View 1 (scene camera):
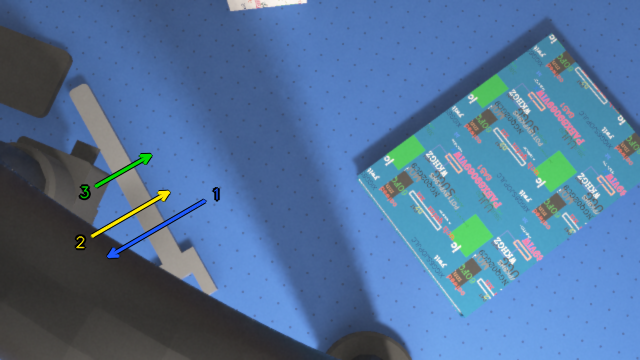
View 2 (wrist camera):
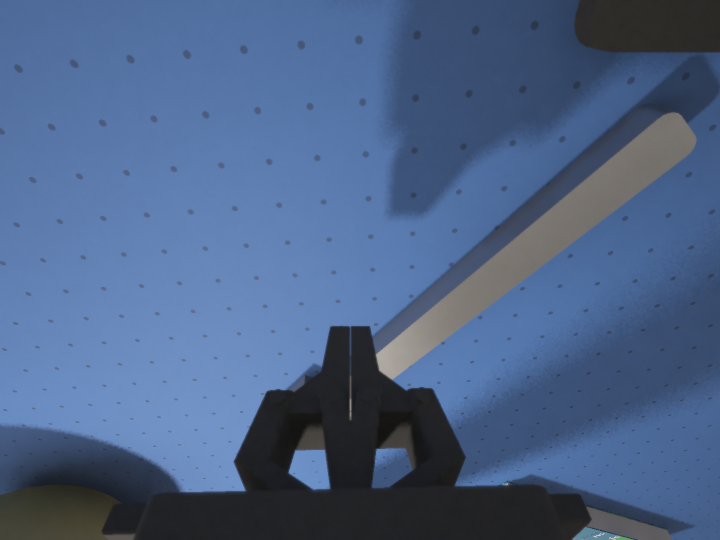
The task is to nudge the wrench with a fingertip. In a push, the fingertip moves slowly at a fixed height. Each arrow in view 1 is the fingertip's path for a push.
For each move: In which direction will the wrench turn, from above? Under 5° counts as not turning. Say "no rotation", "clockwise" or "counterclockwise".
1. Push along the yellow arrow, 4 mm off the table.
counterclockwise
